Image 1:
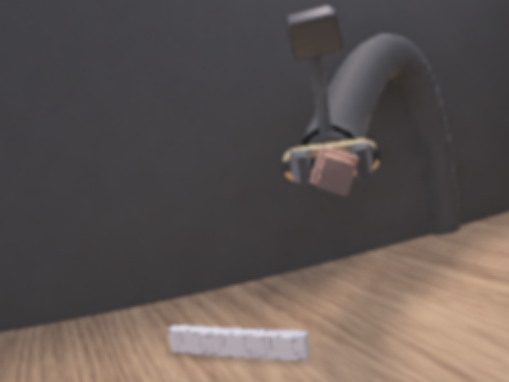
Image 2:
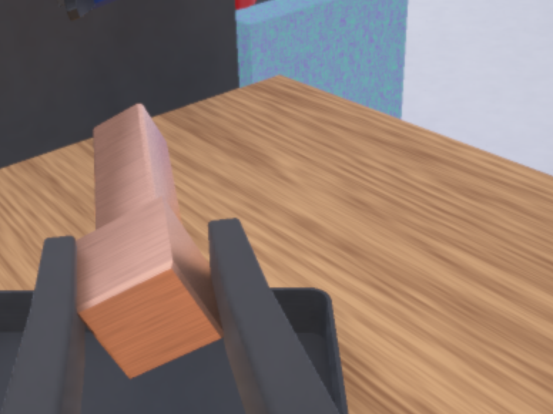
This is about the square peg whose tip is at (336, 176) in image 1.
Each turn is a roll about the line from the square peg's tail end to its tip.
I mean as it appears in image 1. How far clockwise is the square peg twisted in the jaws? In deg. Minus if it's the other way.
+25
